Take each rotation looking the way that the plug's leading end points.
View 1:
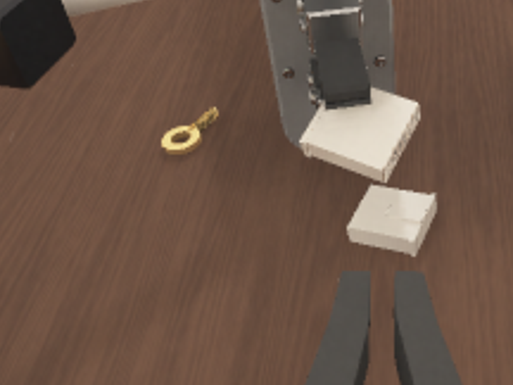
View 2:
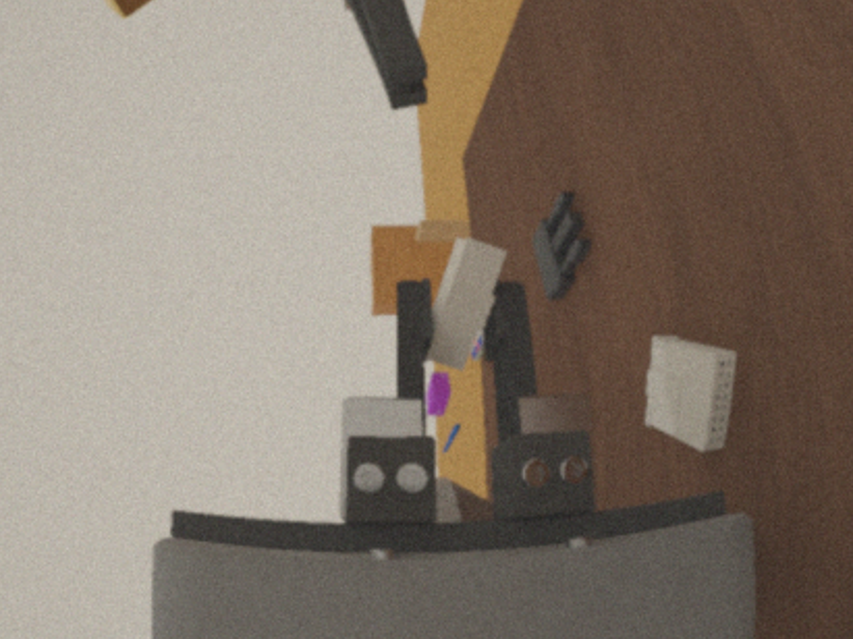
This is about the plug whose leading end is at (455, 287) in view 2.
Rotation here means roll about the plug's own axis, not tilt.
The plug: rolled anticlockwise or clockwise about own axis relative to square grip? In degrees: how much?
18° clockwise

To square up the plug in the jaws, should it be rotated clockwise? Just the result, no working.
no

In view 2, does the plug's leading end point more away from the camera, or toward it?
away
